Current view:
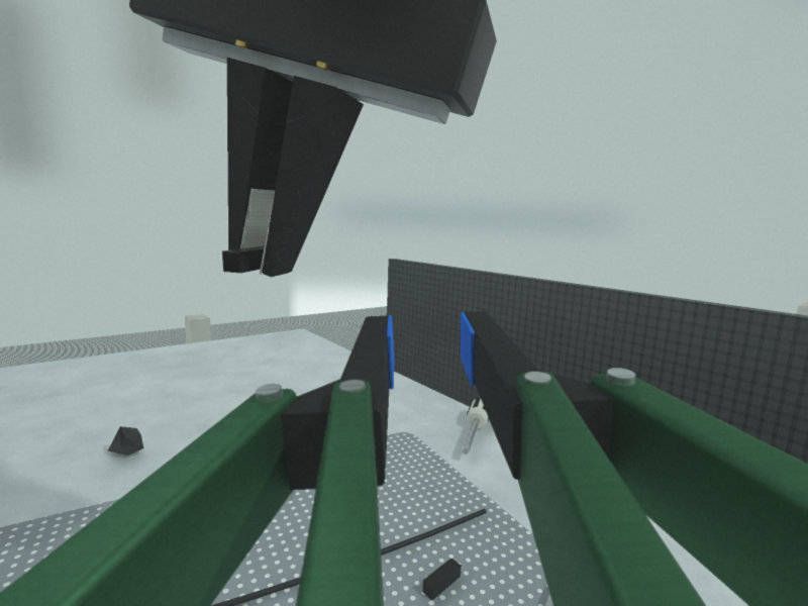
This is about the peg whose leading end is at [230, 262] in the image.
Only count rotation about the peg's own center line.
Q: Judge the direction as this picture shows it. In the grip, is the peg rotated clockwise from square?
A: No
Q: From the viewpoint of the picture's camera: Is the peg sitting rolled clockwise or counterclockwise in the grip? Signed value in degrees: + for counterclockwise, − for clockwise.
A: 15.7
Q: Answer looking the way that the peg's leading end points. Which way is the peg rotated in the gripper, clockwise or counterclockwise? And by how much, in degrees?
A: Clockwise, 15.7°
